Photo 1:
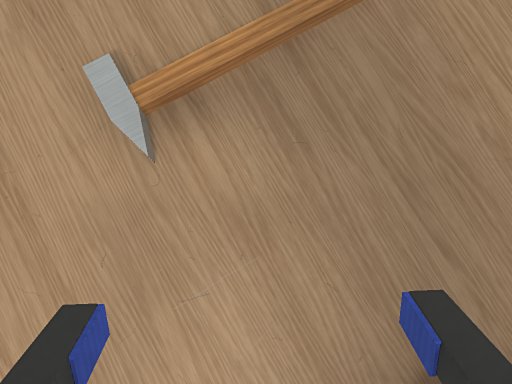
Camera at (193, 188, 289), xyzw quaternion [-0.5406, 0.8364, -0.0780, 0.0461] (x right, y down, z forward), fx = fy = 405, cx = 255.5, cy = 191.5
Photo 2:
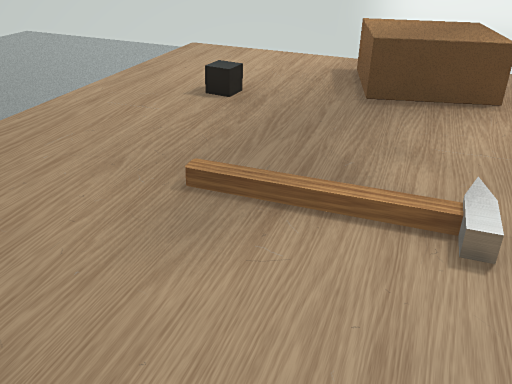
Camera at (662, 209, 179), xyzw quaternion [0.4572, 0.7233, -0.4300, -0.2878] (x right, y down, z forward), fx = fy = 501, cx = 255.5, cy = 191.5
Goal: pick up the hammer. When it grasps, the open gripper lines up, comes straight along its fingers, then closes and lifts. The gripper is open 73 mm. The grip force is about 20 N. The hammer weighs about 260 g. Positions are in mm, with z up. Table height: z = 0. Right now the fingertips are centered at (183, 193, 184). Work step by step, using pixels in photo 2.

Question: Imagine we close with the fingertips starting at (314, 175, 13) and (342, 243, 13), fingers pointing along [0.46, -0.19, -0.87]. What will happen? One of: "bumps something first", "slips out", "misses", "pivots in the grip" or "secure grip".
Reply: Open fingertips: (404, 186) and (502, 224)
Their height above the table: 13 mm
Way in: clear.
The fingers overlap it by 12 mm from their tips.
Width at the pads: 31 mm
Once gripped, the pads press on it about 15° from head-on.
Weight: about 260 g
Center of mass: (453, 216)
The pads can hold that.
Answer: secure grip
